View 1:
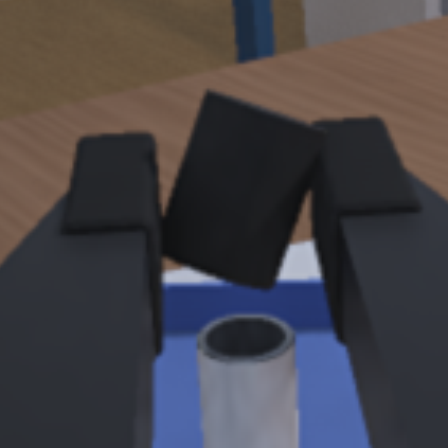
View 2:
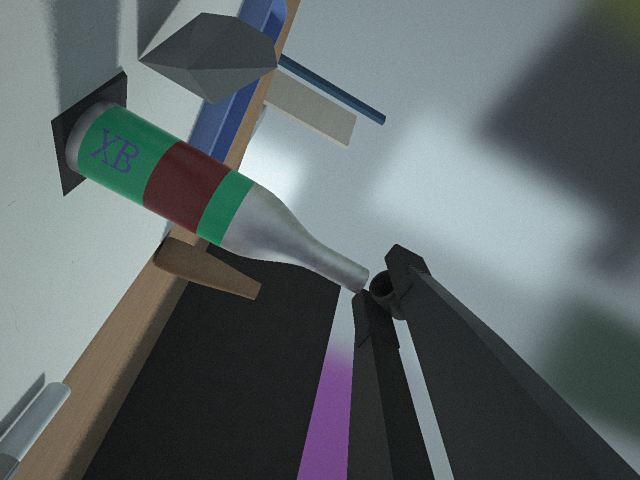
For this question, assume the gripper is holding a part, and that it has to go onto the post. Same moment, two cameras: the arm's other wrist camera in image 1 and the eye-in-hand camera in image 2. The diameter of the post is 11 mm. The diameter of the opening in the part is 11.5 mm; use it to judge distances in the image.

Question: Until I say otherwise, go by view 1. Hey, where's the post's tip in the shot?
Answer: x=245, y=337
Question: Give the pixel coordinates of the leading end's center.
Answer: x=212, y=268
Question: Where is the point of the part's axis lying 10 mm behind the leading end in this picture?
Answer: x=242, y=182
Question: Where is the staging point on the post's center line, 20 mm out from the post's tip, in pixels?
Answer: x=236, y=172
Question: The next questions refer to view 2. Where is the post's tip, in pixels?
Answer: x=362, y=281
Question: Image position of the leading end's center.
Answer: x=383, y=284
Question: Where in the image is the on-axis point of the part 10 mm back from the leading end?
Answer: x=395, y=296
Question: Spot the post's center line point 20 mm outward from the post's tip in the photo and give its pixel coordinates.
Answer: x=402, y=303
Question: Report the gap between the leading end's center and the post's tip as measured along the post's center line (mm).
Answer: 8.4
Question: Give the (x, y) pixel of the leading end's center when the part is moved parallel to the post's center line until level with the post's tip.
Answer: x=366, y=274
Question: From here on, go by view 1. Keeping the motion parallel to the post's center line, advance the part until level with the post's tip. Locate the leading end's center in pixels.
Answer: x=217, y=335
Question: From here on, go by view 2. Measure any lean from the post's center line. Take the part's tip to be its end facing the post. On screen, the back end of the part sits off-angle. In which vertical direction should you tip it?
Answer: Up
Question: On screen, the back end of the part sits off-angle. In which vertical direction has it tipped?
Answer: Down
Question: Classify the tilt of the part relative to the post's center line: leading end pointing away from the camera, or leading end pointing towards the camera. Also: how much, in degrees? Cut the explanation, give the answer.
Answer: 26.4 degrees towards
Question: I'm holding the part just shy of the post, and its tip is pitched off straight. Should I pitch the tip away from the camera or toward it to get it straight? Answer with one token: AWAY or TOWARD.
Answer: AWAY
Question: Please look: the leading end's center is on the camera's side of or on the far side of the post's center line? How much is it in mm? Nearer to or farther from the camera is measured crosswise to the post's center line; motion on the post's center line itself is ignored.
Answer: 0.7 mm to the camera's side
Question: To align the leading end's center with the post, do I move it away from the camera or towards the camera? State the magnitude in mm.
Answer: 0.7 mm away
